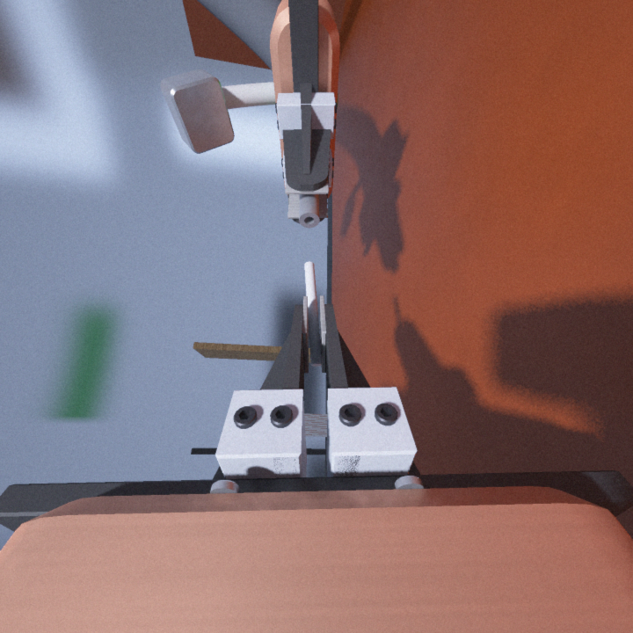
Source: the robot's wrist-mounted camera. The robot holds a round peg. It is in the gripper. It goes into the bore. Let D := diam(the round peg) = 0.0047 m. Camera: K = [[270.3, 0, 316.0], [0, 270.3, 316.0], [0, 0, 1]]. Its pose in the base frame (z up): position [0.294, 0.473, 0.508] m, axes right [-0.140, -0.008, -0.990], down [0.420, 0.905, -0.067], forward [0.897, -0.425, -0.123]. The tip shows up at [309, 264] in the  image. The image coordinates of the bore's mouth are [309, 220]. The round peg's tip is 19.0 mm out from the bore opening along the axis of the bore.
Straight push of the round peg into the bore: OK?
No. Tilt the round peg's rear end 2.9° left, pivoting on its tip. Shift the round peg 9.2 mm toward the camera. Then guide it straight in.
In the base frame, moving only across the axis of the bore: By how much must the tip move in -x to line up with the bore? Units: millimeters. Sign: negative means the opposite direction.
9.1
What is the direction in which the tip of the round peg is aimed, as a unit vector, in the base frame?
[0.00, -1.00, 0.08]
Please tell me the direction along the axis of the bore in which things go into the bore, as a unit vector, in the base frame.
[0.00, -1.00, 0.03]
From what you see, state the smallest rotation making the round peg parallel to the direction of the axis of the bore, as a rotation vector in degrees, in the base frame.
[3, 0, 0]
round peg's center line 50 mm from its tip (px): [316, 364]
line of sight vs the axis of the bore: 45.5°
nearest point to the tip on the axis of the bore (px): [309, 252]
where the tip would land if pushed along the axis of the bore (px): [308, 233]
